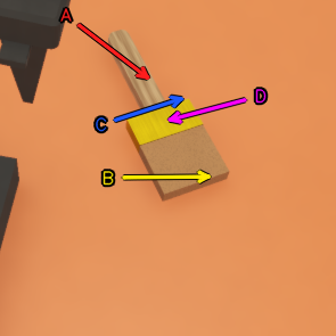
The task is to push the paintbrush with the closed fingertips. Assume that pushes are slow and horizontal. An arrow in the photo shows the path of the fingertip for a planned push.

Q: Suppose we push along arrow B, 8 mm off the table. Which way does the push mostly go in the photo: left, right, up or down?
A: right

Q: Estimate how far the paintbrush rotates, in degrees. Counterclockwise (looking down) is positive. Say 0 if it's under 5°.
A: 27
